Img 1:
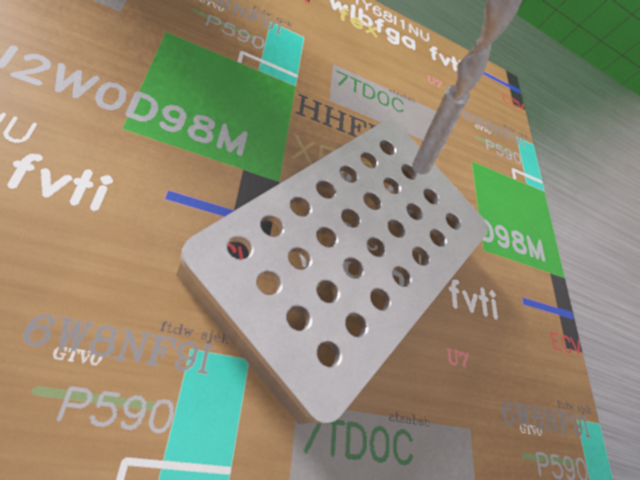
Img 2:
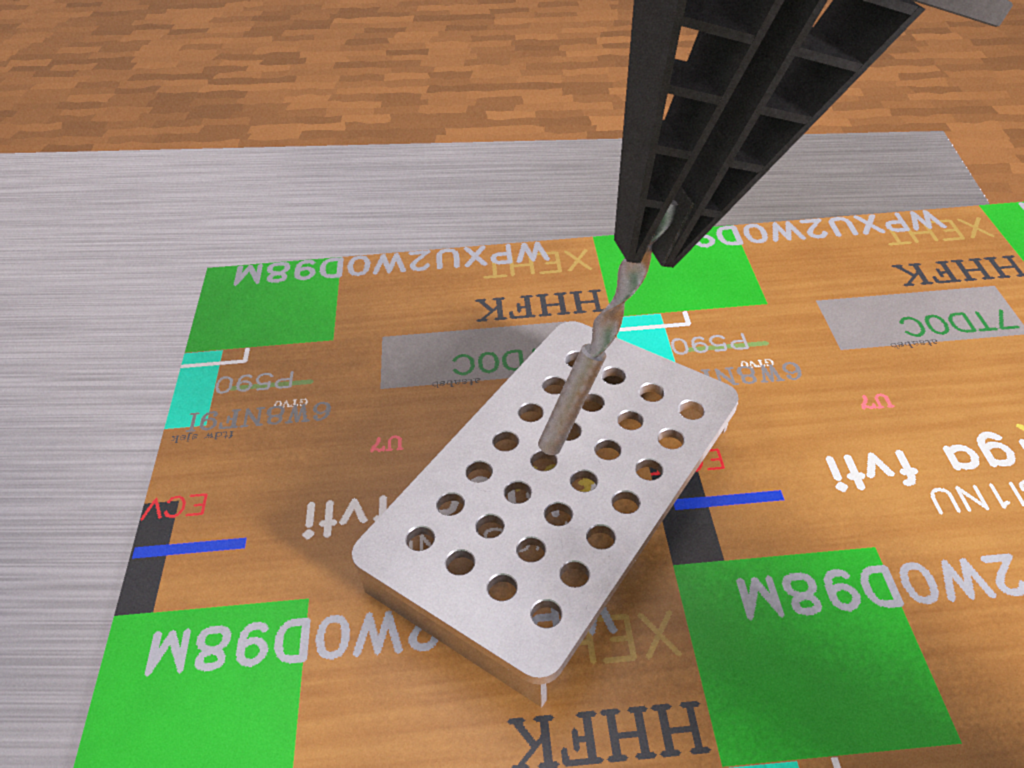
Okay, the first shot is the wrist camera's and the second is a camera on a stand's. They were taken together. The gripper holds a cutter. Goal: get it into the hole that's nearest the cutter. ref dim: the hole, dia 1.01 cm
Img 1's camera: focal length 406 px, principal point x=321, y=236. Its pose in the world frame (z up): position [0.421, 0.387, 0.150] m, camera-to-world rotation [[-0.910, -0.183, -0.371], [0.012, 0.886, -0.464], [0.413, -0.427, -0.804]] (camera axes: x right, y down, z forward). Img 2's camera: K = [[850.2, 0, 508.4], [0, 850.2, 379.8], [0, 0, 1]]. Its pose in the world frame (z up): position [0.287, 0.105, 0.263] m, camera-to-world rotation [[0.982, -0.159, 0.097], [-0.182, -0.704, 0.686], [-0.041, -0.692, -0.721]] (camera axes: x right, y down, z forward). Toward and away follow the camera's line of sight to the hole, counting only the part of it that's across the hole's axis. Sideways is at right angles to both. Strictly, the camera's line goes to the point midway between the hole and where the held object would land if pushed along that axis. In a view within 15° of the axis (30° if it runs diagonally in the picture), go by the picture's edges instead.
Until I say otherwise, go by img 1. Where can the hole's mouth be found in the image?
x=372, y=200
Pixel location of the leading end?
x=420, y=167
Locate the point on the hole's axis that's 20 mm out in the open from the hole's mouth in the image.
x=395, y=178
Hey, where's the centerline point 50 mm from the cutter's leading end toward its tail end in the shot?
x=466, y=76
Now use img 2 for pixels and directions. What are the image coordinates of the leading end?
x=548, y=448
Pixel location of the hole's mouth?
x=558, y=513
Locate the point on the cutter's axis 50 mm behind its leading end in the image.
x=603, y=332
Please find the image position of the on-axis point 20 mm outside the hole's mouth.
x=558, y=480
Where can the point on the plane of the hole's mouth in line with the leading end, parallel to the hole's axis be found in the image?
x=549, y=508
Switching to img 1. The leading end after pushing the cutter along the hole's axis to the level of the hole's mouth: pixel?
x=377, y=207
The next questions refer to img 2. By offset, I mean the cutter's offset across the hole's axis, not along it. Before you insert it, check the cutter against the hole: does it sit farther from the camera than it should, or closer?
Farther
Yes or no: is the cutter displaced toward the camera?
No
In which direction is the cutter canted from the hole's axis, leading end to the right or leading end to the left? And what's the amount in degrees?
left, 20°
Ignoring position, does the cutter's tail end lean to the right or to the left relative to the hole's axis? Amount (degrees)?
right, 20°
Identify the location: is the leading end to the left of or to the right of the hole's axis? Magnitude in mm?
left, 3.4 mm
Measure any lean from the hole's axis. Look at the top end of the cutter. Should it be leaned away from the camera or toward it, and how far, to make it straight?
Toward the camera, 8 degrees
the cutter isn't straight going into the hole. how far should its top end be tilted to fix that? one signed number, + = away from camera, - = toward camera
-8°
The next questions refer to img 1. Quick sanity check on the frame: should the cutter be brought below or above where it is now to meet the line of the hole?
Above
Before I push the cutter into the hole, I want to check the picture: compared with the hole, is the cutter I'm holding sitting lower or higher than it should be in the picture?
lower
